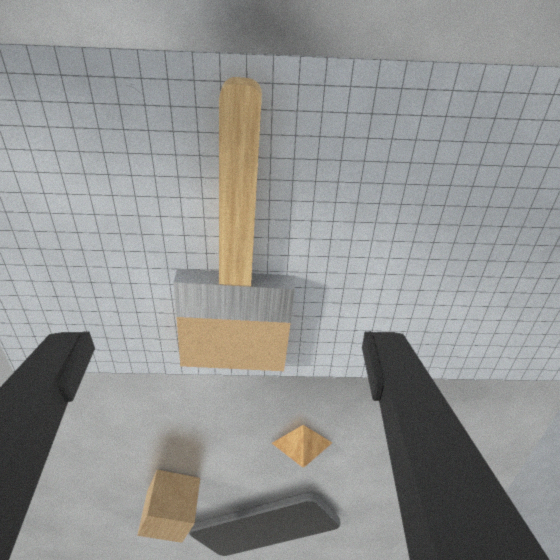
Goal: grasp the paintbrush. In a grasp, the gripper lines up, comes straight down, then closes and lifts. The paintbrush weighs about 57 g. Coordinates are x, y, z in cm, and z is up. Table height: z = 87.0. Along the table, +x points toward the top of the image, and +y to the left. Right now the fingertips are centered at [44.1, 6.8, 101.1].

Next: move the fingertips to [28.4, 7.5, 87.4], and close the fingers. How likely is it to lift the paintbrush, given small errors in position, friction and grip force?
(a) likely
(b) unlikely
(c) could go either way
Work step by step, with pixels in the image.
Open fingertips: [205, 358] and [295, 358]
Their height above the table: 0.4 cm
Way in: a finger hits the paintbrush at [202, 365].
Answer: b

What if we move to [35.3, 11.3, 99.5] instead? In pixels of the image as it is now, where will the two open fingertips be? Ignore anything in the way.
[42, 478] and [206, 477]

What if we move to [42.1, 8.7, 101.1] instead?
[37, 396] and [278, 395]
